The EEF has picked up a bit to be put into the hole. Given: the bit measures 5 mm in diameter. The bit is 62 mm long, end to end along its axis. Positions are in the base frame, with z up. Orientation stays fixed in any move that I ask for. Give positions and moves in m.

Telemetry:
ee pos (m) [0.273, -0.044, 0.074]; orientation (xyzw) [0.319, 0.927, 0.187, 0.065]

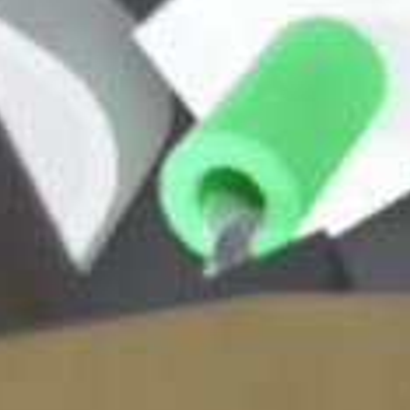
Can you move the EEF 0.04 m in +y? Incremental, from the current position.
[0.000, 0.040, 0.000]
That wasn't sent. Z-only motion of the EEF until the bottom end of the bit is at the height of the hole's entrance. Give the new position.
[0.273, -0.044, 0.073]
